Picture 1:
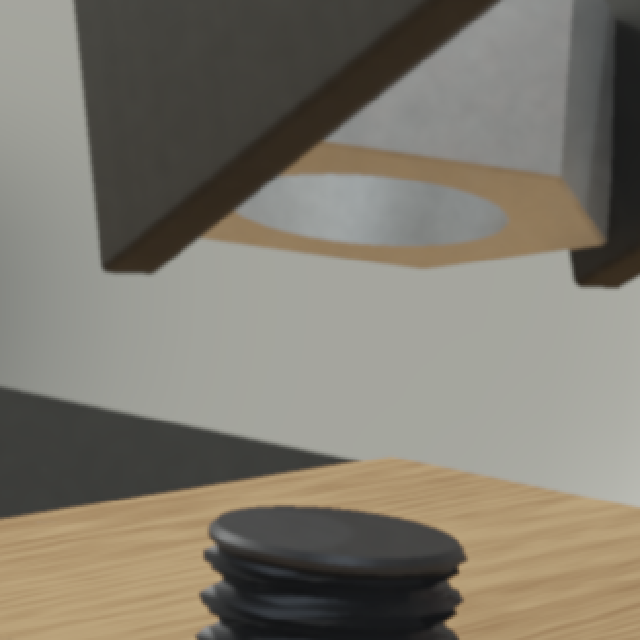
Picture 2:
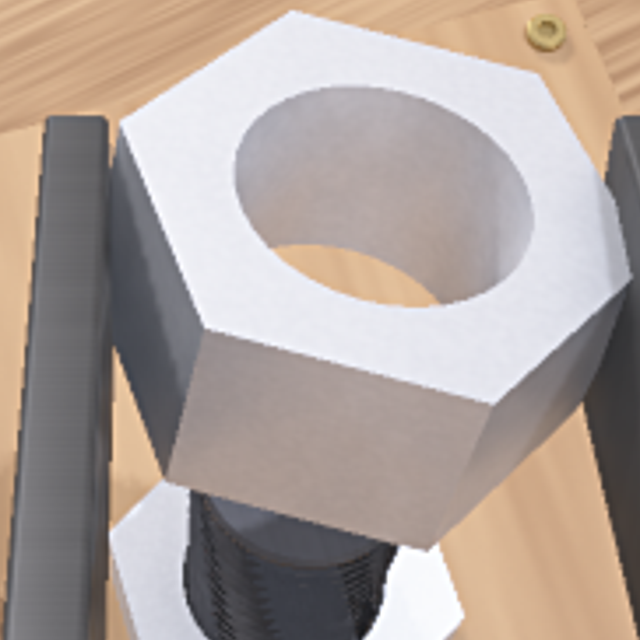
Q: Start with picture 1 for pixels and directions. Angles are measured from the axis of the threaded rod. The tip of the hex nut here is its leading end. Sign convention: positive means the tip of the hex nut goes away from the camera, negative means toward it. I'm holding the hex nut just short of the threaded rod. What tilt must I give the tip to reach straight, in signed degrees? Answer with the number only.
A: 19
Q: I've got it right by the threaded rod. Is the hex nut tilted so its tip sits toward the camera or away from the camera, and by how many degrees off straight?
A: Tip toward the camera, 19°
